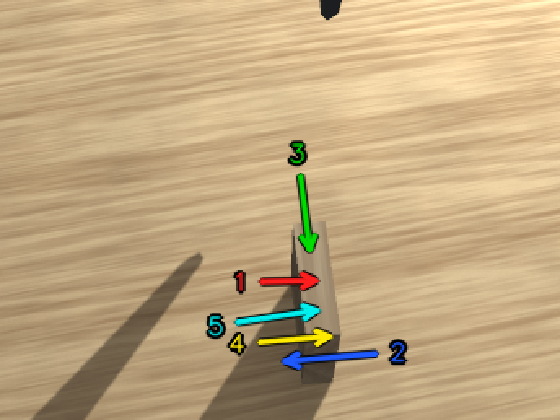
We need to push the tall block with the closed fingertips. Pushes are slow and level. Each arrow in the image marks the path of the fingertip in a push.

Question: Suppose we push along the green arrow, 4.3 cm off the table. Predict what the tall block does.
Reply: It slides along with almost no turn.
